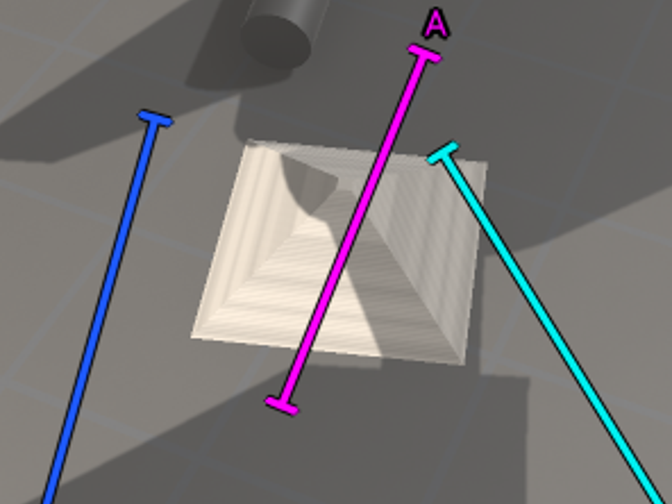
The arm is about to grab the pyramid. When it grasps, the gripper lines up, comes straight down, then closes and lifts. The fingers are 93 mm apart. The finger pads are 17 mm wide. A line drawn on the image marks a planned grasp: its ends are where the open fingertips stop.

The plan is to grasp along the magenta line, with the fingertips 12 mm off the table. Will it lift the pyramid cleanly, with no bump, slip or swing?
No
